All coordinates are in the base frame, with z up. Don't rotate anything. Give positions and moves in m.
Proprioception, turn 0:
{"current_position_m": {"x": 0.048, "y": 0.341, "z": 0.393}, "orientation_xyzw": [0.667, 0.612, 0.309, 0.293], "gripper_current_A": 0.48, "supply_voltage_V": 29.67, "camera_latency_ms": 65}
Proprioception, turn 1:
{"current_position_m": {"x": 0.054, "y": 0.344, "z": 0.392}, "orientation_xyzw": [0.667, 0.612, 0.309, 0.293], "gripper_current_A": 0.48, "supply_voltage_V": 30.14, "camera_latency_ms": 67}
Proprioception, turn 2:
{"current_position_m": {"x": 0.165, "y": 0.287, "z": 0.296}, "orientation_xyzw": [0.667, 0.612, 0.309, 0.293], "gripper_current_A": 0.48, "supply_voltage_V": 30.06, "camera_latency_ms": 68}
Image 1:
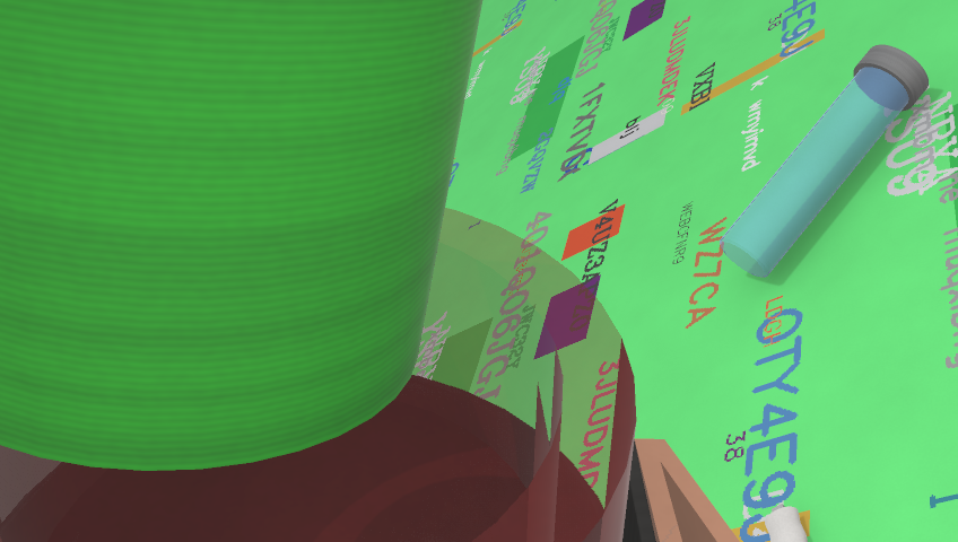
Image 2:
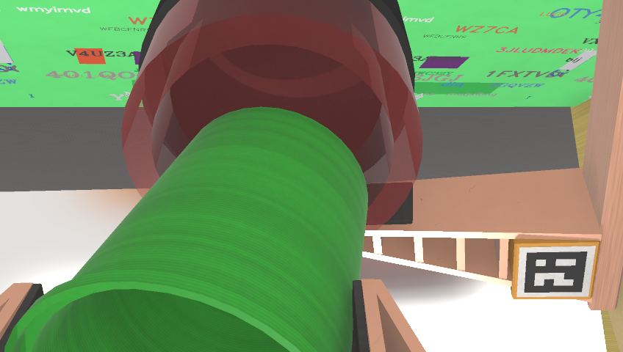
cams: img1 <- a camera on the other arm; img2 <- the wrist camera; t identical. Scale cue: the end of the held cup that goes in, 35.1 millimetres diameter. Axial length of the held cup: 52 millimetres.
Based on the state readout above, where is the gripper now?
{"x": 0.165, "y": 0.287, "z": 0.296}

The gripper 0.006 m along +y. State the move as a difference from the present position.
{"x": 0.000, "y": 0.006, "z": 0.000}
